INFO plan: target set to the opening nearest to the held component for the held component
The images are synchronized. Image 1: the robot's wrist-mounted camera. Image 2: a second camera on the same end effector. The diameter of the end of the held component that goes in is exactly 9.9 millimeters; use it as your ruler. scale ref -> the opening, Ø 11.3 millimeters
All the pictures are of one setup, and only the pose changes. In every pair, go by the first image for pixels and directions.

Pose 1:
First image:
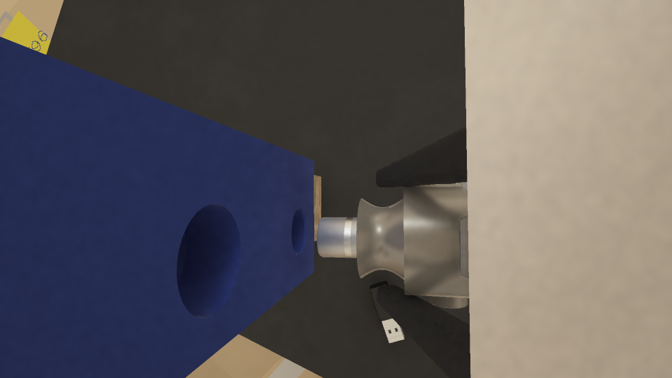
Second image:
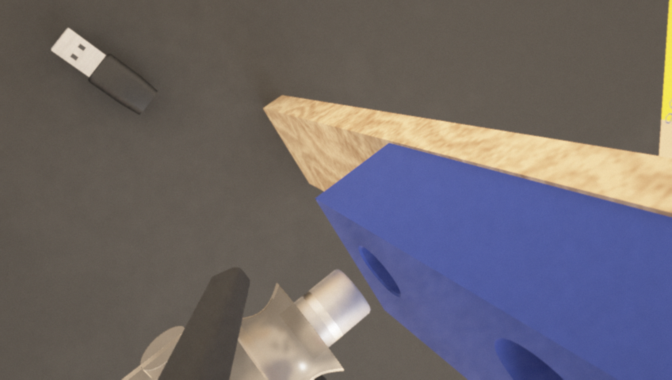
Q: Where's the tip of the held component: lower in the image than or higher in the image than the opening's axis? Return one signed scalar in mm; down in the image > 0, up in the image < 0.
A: 1
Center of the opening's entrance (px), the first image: (299, 231)
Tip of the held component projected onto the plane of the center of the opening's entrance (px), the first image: (298, 236)
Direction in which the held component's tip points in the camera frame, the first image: [-0.98, 0.01, 0.20]
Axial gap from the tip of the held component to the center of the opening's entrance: 6 mm

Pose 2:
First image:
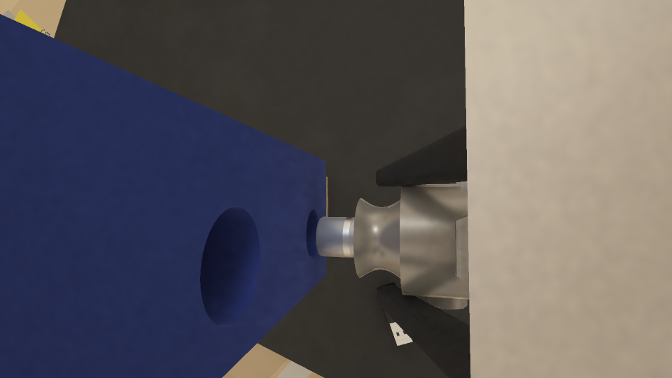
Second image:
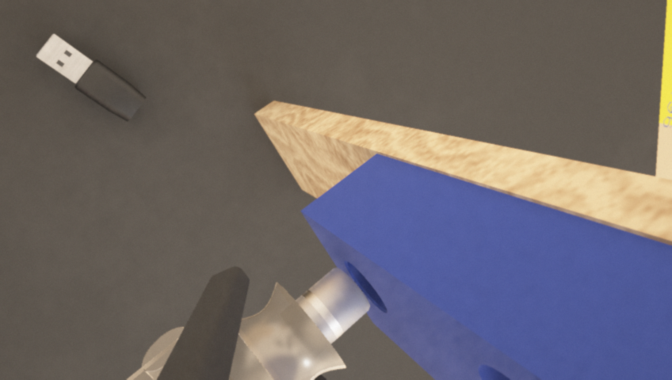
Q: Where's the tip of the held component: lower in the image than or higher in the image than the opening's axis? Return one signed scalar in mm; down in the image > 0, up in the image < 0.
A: 1
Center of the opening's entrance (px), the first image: (313, 233)
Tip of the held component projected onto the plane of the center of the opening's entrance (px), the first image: (314, 236)
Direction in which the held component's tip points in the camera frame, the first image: [-0.97, 0.01, 0.25]
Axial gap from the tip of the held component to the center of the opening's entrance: 2 mm
